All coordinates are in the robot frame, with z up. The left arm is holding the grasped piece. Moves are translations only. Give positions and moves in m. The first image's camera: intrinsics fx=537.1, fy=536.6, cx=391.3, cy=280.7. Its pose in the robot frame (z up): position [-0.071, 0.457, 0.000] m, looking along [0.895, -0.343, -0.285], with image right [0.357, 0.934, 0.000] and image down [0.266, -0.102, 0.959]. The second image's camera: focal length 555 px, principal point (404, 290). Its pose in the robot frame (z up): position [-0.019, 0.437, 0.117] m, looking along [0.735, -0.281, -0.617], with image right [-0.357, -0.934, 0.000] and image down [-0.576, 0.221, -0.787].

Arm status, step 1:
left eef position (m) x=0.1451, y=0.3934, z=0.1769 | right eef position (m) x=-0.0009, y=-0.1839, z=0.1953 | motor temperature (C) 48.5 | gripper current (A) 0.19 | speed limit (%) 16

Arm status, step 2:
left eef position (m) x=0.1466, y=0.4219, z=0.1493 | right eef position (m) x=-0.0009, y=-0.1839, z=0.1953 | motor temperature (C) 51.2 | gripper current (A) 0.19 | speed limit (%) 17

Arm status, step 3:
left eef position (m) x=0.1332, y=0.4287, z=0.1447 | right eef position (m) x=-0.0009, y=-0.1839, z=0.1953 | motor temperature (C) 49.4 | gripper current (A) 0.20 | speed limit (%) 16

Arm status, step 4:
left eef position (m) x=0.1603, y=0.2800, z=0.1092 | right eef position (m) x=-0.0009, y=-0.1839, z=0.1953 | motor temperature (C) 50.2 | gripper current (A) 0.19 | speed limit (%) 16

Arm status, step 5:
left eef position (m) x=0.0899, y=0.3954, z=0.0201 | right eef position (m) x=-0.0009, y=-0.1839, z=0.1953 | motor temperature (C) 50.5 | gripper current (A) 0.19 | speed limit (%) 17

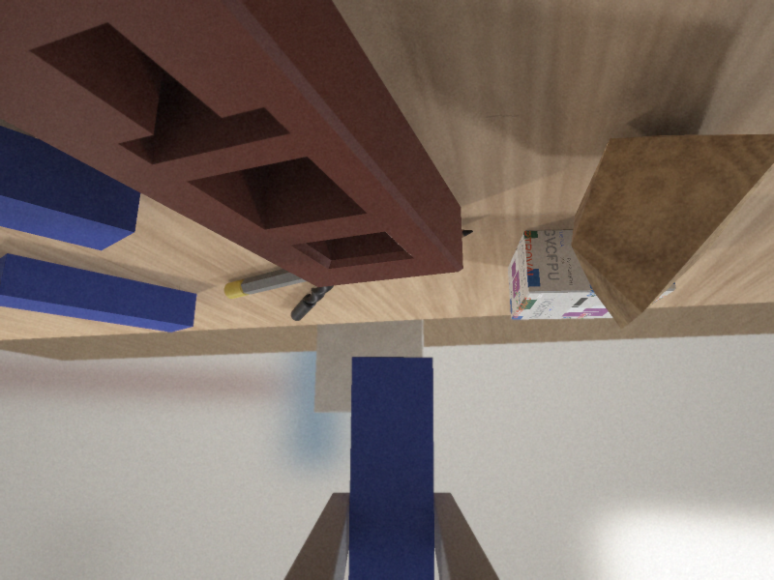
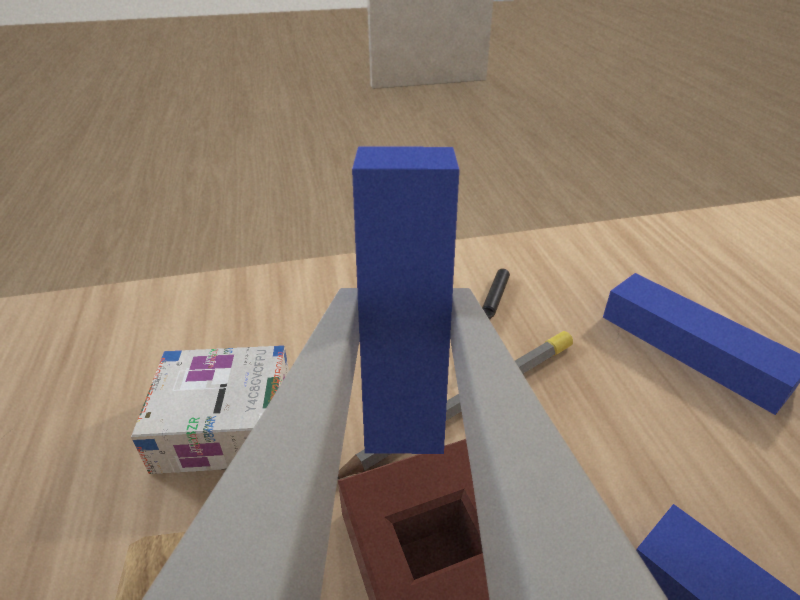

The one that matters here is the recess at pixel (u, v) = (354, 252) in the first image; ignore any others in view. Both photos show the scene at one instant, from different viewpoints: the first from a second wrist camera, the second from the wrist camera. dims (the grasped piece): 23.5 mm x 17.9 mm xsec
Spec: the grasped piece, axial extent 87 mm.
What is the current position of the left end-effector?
x=0.0899, y=0.3954, z=0.0201
